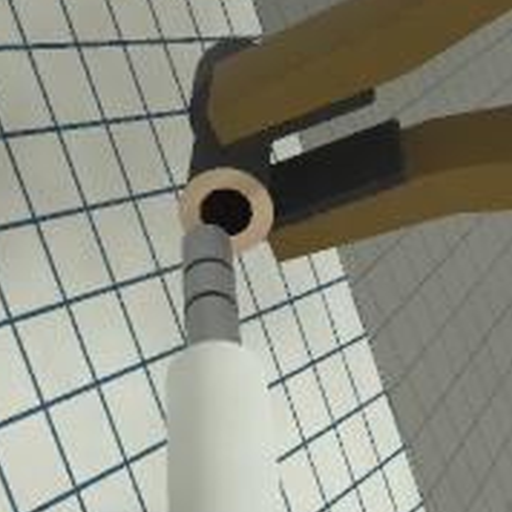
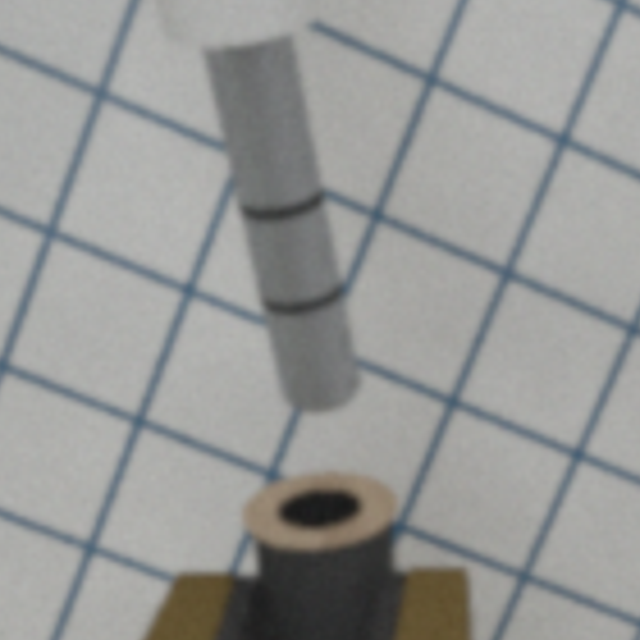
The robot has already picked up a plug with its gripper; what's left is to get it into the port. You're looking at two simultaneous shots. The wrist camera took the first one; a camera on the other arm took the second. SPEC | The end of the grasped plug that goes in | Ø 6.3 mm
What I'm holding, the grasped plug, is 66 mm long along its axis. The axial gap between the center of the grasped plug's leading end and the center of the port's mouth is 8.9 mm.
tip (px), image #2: (323, 399)

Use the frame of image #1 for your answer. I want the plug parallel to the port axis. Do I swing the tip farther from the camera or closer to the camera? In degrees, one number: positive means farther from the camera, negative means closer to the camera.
1.9

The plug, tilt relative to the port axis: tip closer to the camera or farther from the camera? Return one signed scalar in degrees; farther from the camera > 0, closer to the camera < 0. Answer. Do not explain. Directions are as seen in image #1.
-1.9
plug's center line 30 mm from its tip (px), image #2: (242, 19)

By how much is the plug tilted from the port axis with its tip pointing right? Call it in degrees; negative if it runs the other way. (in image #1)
-5.5
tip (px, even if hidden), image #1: (206, 242)
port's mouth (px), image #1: (225, 212)
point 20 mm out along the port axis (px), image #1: (218, 287)
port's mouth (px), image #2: (320, 508)
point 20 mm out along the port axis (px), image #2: (292, 275)
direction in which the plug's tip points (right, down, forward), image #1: [-0.11, -0.64, 0.76]
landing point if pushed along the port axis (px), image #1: (210, 210)
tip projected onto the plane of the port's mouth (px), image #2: (335, 497)
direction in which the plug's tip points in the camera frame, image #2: [0.10, 0.79, 0.60]

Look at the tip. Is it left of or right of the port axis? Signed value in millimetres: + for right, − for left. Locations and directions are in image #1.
-2.1

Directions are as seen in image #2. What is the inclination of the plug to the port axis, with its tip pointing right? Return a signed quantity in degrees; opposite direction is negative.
5.0

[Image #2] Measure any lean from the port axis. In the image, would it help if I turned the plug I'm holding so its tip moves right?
No
